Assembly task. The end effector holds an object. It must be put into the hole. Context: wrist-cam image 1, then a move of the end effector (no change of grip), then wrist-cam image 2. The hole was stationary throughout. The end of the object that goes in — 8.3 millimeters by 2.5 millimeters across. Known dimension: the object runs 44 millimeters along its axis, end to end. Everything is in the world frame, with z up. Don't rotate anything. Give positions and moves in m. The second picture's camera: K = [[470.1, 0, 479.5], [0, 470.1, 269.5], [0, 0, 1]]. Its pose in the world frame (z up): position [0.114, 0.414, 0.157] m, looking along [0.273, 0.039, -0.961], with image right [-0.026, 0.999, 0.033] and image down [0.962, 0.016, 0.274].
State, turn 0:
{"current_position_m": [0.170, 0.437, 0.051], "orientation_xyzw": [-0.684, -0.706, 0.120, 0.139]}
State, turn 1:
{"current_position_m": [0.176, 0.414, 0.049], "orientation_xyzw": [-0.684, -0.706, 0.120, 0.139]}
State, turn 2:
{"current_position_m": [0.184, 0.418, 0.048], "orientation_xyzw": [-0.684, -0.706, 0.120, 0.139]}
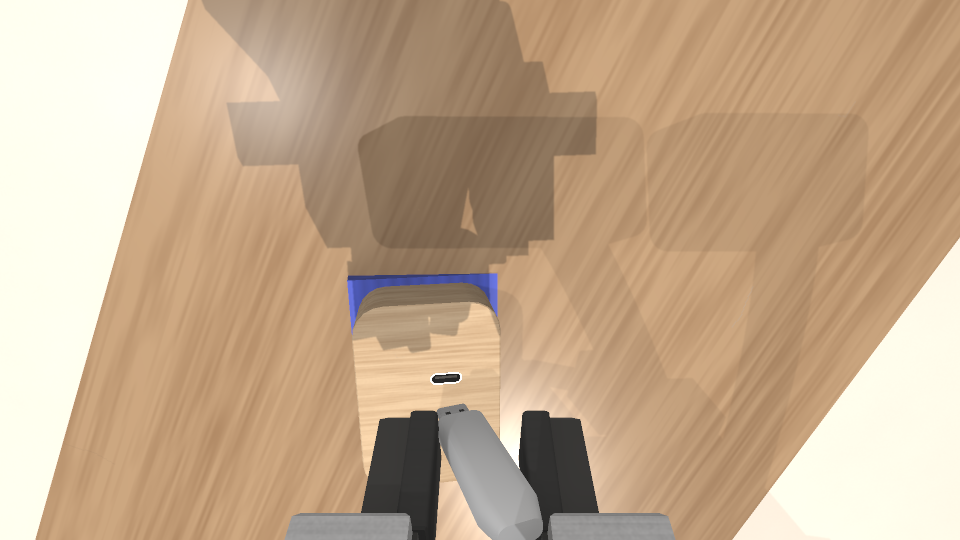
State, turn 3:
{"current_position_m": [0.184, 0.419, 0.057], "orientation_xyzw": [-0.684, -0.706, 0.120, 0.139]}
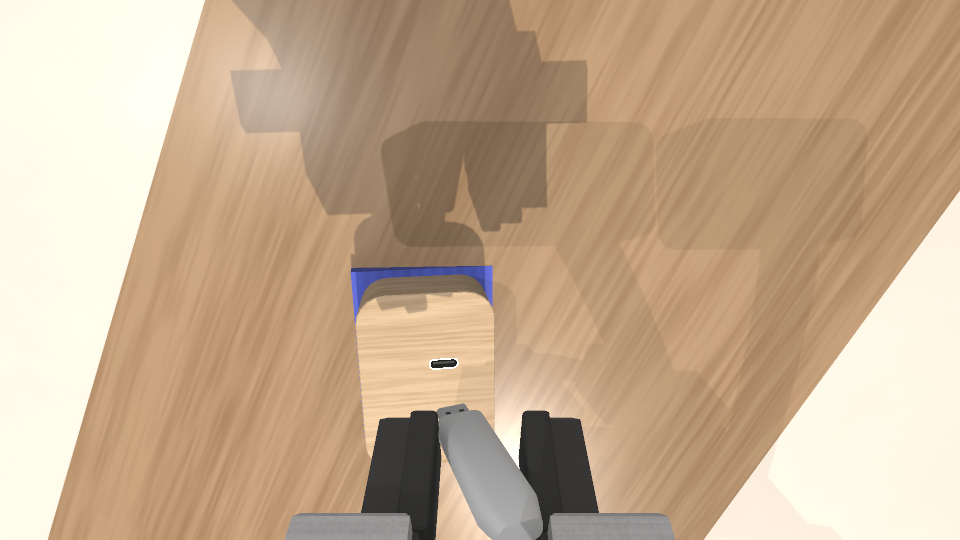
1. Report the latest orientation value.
[-0.684, -0.706, 0.120, 0.139]
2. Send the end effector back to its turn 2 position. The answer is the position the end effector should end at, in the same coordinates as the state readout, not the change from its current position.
[0.184, 0.418, 0.048]
